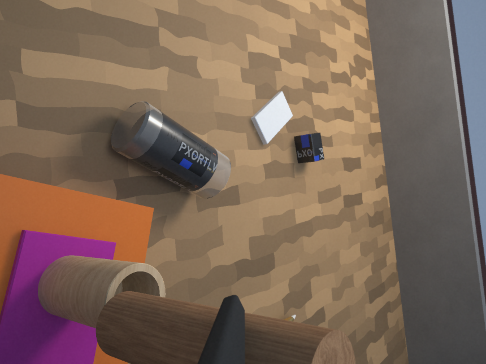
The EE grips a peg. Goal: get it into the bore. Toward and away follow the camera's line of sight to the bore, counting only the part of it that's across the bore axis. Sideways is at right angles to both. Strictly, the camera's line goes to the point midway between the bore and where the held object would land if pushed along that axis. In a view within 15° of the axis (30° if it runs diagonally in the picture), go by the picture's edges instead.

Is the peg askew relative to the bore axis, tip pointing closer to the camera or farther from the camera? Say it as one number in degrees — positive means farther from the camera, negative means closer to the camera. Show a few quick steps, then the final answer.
If it were straight, the peg would be seen about 35° from end-on
It's seen about 35° from end-on
Its back end leans 35 - 35 = 0°
Answer: 0
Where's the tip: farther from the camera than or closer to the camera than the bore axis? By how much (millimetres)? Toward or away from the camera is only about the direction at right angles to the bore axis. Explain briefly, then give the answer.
Tip at [124, 323], bore at [137, 299]
Gap along the axis ≈ 19.6 mm
Pushed straight in, it lands at [98, 315]
Its miss has a component of 32.4 px closer to the camera
Scale that way ≈ 1.94 px/mm
Offset = 32.4 / 1.94 = 16.7 mm
Answer: 16.7 mm closer
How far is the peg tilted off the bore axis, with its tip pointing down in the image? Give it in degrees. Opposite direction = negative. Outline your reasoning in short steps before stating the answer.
Tip at [124, 323]
50 mm back along its center line: [215, 348]
If it were straight, that would be at [215, 348]
The difference has a component of 0.2 px up in the image
At about 3.58 px/mm, that's 0.2 / 3.58 = 0.1 mm
Its back end leans asin(0.1 / 50) = 0° that way
Answer: 0
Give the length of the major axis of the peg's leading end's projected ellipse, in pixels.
68
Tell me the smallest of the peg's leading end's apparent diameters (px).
50
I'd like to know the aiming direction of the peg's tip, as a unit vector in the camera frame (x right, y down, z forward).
[-0.76, 0.11, 0.64]
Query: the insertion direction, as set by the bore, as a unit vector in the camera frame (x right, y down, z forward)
[-0.76, 0.11, 0.64]
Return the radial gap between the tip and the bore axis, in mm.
19.4
